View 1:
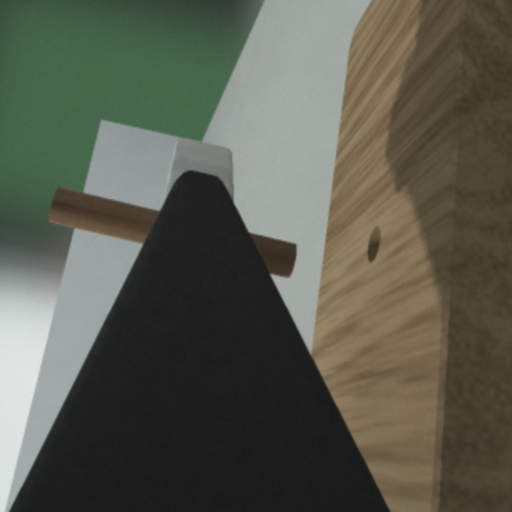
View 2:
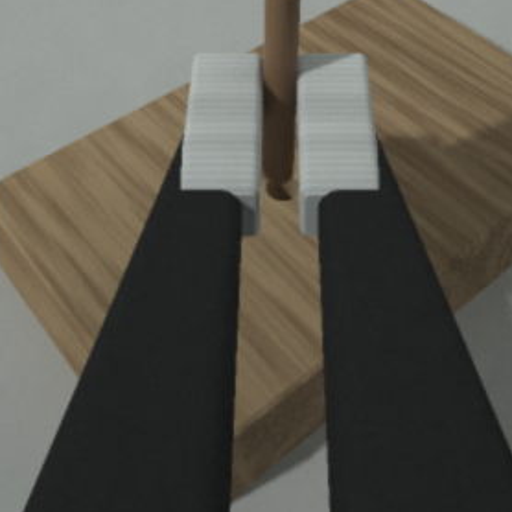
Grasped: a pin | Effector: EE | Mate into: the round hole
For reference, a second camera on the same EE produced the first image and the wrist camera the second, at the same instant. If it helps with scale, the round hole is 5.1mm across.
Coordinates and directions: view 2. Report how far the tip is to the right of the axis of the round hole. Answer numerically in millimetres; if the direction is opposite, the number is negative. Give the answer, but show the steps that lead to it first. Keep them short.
Tip at (277, 172), round hole at (283, 187)
Gap along the axis ≈ 12.1 mm
Pushed straight in, it lands at (277, 238)
Its miss has a component of 5.5 px left
Scale that way ≈ 7.07 px/mm
Offset = 5.5 / 7.07 = 0.8 mm
Final answer: -0.8

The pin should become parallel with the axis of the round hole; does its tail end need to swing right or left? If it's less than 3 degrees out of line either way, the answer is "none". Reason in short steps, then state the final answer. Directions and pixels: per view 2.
Tip at (277, 172)
20 mm back along its center line: (281, 50)
If it were straight, that would be at (277, 49)
The difference has a component of 3.9 px right
At about 8.11 px/mm, that's 3.9 / 8.11 = 0.5 mm
Its tail end leans asin(0.5 / 20) = 1° that way, so its tip points left
Final answer: none

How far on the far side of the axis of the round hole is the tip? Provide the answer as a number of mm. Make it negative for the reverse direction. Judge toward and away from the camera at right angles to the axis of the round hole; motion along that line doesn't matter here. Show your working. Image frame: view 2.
View 2: tip at (277, 172), round hole at (283, 187)
View 1: tip at (291, 260), round hole at (373, 244)
Let g be the gap along the axis, d the offset away from view 2's camera, and s the offset to the right in view 2
s ≈ -0.8 mm
In view 2 it looks 1.9 mm out along the axis: 0.7 g + 0.71 d = 1.9
In view 1 it looks 9.2 mm out along the axis: 0.96 g + 0.26 d - 0.11 s = 9.2
Solving: g = 12.0 mm, d = -9.1 mm
Final answer: -9.1
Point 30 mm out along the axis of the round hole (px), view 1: (156, 196)
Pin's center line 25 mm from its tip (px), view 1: (91, 213)
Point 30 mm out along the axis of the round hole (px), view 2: (283, 18)
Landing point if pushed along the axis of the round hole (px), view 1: (386, 281)
